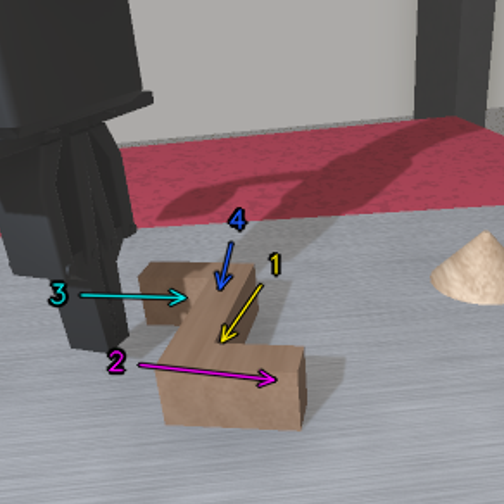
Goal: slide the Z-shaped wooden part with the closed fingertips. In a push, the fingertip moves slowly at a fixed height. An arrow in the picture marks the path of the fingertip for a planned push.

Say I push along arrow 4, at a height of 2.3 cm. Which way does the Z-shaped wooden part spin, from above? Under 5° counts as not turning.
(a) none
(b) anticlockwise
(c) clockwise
a
